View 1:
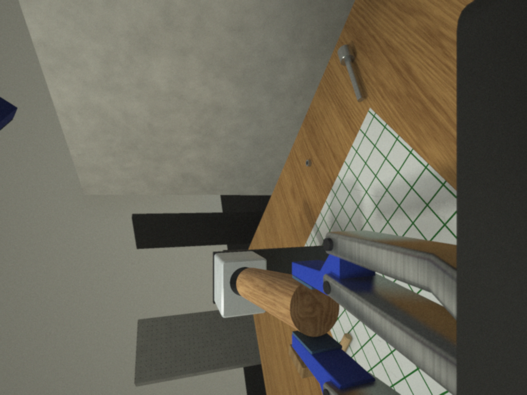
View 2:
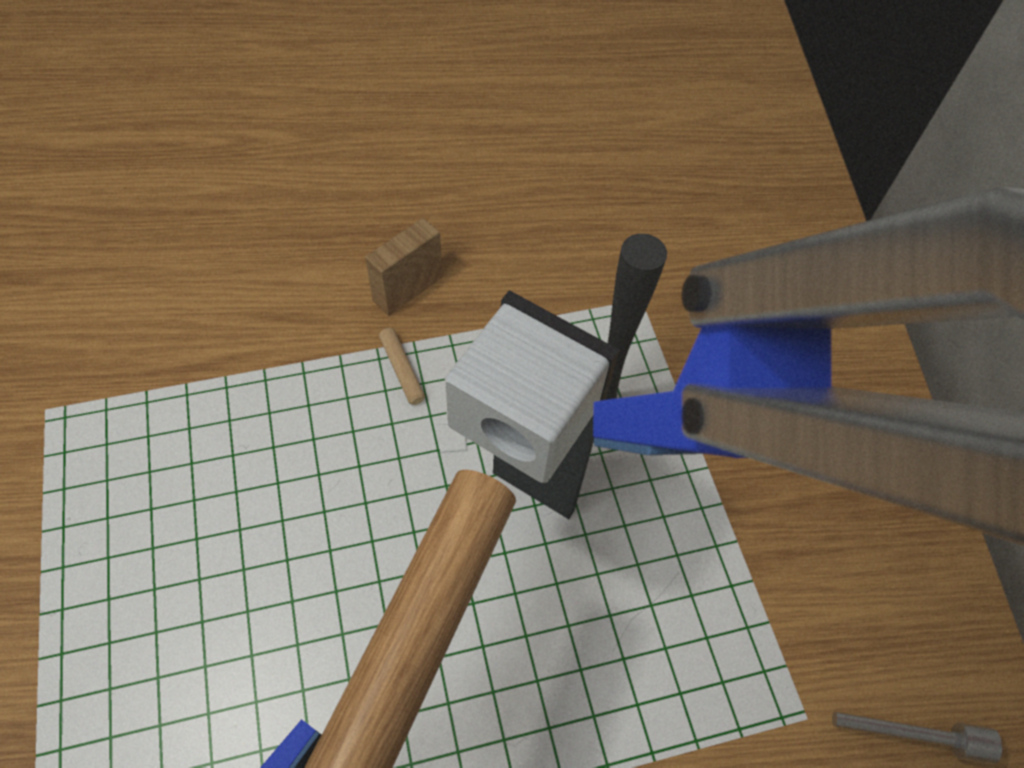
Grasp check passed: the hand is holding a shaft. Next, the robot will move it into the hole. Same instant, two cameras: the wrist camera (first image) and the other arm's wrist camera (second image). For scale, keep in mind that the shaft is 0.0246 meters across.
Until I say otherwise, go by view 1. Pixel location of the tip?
(251, 283)
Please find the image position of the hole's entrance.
(244, 281)
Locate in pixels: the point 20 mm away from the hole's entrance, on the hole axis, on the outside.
(250, 287)
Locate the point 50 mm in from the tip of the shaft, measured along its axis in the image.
(271, 291)
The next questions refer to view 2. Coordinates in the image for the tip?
(485, 488)
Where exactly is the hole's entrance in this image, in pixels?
(507, 440)
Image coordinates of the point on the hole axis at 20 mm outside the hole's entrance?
(478, 480)
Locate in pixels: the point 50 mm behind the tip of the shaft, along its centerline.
(425, 611)
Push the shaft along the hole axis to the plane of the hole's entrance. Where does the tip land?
(516, 445)
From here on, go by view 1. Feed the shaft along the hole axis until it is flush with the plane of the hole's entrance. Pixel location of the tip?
(244, 277)
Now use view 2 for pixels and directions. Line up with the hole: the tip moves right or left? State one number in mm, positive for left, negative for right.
+3.8
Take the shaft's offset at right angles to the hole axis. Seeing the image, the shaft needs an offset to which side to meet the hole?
The left
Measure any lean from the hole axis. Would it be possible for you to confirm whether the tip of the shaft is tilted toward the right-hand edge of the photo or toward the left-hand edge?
It is tilted toward the left-hand edge.
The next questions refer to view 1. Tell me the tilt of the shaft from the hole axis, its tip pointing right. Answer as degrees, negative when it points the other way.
0
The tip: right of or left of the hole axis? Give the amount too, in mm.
right, 0.7 mm
